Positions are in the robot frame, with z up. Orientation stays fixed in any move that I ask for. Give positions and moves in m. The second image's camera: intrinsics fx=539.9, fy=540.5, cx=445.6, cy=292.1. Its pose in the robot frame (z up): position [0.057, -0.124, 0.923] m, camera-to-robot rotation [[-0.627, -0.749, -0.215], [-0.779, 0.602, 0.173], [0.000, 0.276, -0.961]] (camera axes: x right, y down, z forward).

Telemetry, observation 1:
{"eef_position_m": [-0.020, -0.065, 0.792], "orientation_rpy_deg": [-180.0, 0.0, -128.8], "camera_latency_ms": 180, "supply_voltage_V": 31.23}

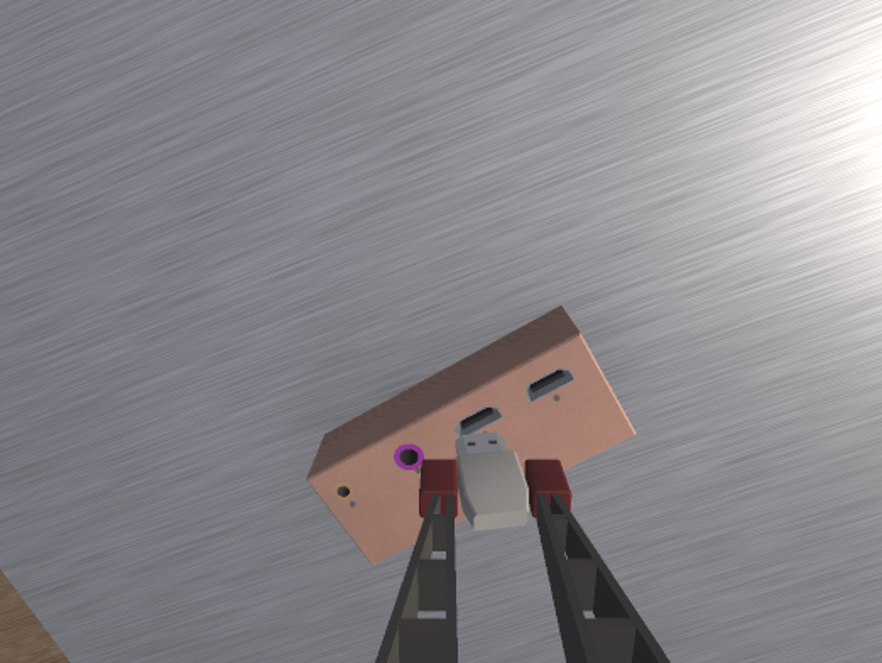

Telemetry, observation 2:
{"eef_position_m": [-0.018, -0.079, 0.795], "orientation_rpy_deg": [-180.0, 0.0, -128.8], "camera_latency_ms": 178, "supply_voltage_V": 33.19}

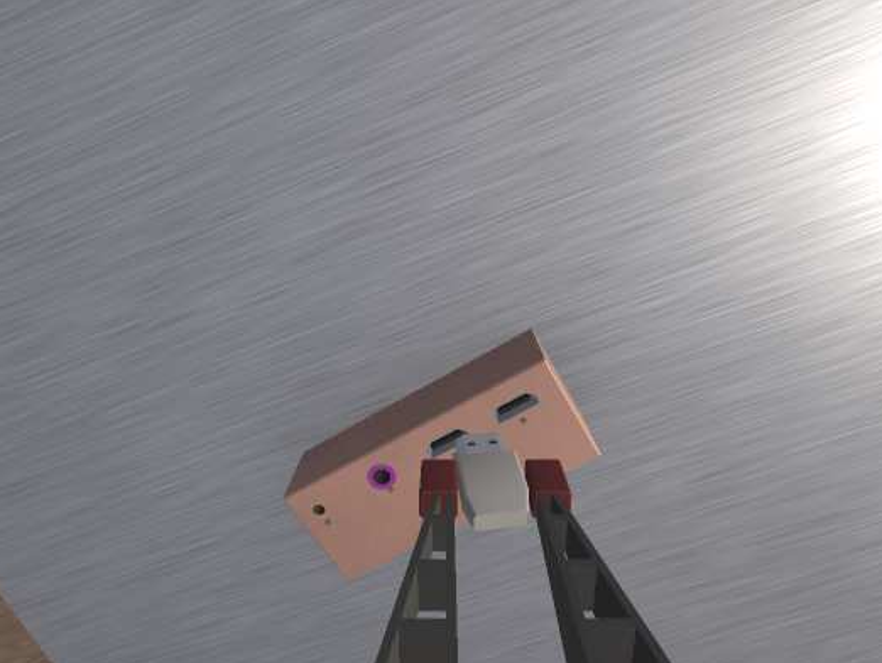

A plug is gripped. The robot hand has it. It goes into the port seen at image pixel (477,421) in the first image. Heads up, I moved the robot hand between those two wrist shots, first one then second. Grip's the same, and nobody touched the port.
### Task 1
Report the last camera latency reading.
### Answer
178 ms
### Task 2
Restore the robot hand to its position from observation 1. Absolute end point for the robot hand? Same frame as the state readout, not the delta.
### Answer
[-0.020, -0.065, 0.792]
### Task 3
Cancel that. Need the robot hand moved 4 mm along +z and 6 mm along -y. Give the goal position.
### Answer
[-0.018, -0.085, 0.799]
